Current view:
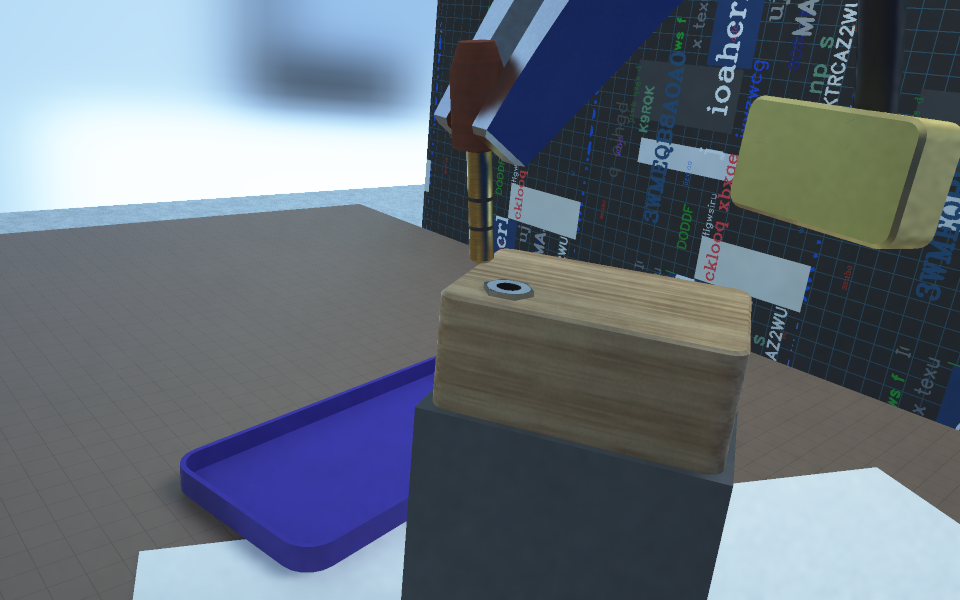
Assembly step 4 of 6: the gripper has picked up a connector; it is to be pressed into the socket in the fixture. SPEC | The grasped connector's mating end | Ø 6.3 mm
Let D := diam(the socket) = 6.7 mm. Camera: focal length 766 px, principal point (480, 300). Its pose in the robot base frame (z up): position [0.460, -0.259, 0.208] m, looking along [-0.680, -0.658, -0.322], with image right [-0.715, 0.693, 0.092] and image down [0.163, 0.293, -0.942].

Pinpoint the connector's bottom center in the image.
(482, 260)
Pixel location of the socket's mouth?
(508, 286)
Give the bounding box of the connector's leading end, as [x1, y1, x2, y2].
[473, 258, 490, 263]
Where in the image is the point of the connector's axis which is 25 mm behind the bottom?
(479, 166)
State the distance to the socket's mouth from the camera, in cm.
20.3 cm
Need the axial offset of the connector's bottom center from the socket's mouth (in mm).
6.5
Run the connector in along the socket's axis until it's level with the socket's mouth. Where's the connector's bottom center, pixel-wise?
(479, 284)
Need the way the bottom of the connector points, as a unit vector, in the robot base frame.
[-0.13, 0.04, -0.99]
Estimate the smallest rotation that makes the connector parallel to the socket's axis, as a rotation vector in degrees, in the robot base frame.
[-2, -7, 0]
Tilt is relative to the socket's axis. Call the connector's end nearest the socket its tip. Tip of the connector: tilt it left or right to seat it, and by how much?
Left by 7°
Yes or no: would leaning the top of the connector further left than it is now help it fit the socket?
no
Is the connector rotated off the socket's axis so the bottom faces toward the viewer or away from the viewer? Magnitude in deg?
4° away
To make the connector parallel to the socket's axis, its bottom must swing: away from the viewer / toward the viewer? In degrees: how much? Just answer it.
4° toward
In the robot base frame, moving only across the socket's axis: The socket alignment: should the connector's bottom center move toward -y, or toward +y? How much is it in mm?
5.4 mm +y
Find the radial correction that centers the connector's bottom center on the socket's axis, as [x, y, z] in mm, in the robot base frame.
[-5.6, 5.4, 0.0]
